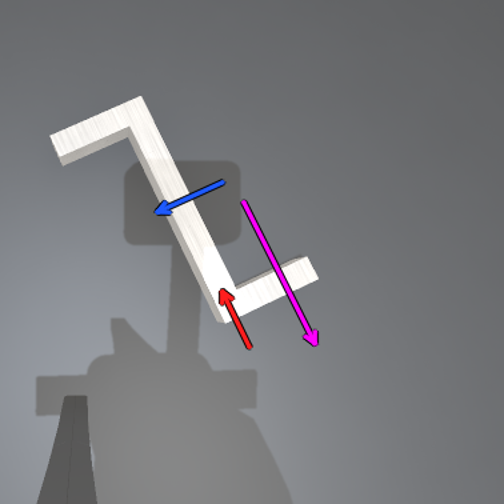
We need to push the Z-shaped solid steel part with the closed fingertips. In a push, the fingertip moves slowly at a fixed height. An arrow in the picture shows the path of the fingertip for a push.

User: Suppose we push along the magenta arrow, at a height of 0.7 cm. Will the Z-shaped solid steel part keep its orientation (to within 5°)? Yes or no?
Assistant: No
